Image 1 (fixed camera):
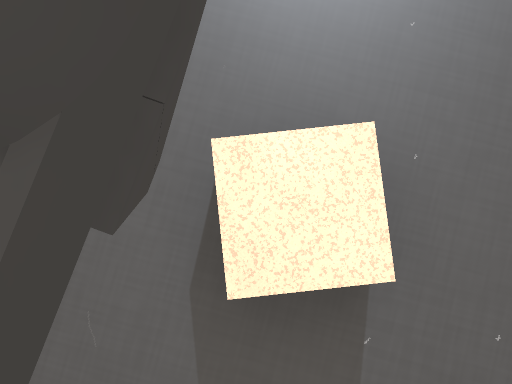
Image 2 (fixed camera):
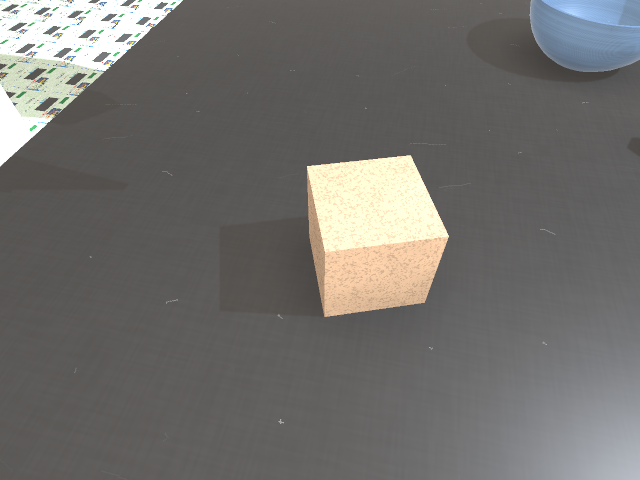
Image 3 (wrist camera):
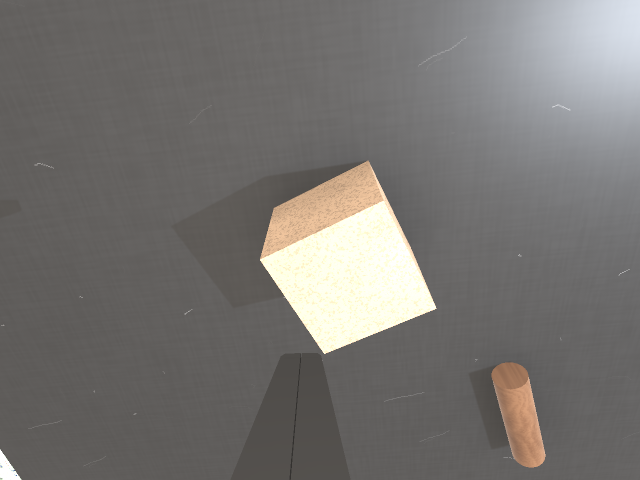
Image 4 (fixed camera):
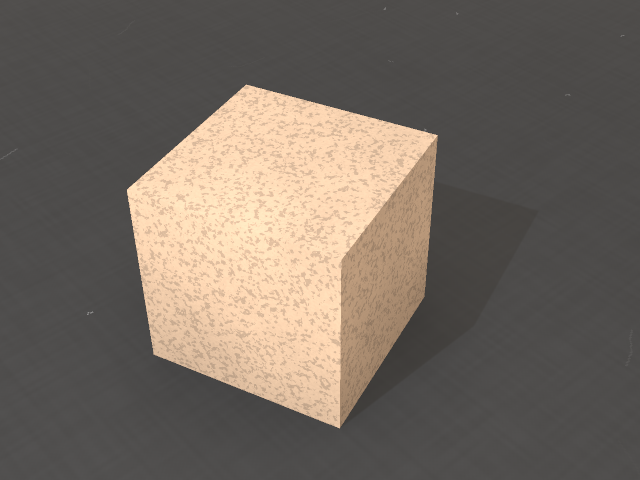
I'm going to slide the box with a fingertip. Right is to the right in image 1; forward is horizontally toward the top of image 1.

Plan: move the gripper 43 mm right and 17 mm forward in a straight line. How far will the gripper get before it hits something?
All the way
